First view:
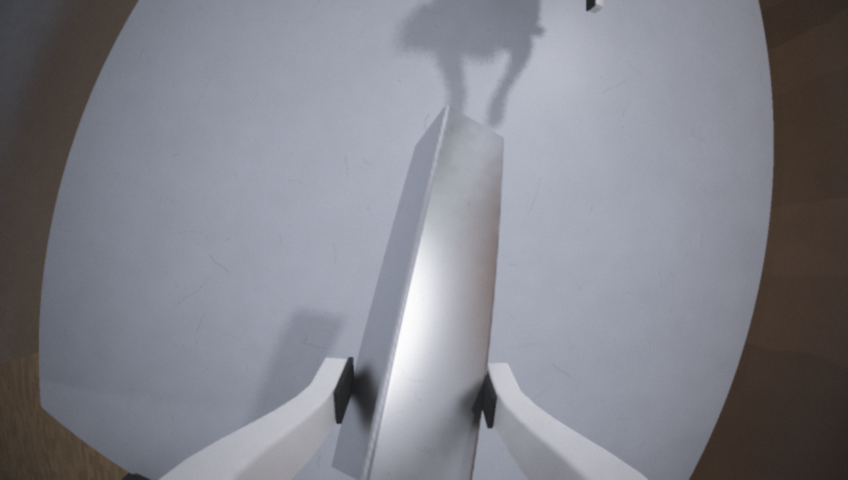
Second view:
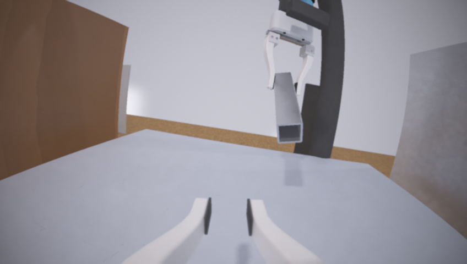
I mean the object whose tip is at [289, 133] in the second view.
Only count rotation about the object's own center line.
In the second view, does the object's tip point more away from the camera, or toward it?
Toward
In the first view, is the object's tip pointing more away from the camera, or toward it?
Away
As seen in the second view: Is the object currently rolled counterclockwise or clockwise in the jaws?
Counterclockwise
